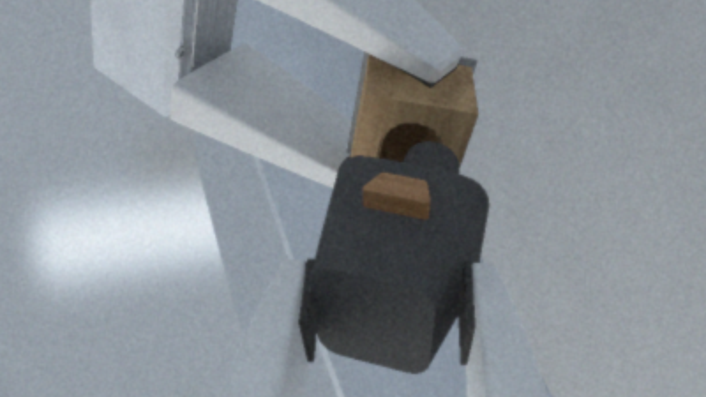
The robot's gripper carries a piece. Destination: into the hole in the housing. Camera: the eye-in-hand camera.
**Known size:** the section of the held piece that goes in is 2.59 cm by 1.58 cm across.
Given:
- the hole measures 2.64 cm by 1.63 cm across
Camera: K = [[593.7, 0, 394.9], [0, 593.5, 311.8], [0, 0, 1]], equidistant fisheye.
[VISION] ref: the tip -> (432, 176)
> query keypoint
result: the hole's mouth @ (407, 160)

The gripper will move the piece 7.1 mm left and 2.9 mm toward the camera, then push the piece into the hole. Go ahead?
Not yet. Tilt the piece's tail end 15° right and 4° away from the camera, pivoting on its tip. Twist it 10° clockwise, as seen from its tail end. Then make that move, and push it straight in.
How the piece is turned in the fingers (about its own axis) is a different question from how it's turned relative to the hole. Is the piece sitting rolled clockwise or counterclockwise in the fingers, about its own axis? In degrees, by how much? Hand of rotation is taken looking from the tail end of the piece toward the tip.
0°
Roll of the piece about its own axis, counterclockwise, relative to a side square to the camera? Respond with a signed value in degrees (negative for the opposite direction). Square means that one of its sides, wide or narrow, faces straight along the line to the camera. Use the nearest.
14
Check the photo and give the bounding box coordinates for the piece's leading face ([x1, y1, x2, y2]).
[407, 141, 459, 208]
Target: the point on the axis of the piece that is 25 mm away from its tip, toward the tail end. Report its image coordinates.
(409, 233)
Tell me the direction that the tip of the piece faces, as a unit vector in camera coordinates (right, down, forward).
[0.29, -0.75, 0.60]
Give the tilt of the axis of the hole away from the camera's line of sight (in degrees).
40
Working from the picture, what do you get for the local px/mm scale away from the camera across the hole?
2.6
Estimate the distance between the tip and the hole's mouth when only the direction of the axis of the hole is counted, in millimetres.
3.7
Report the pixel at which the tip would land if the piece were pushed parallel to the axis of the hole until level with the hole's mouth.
(432, 168)
